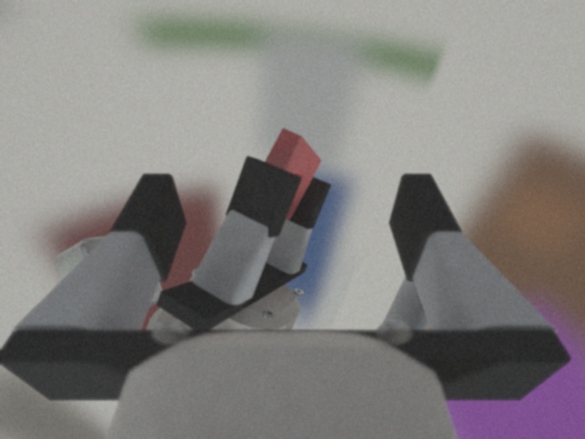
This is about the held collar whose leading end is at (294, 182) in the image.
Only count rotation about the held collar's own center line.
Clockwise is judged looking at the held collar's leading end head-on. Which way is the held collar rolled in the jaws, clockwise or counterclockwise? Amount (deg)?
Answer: clockwise, 9.2°
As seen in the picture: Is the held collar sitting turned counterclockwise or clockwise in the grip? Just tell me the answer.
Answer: clockwise
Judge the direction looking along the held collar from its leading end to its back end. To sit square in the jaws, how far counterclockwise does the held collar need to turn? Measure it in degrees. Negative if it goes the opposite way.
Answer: 9.2
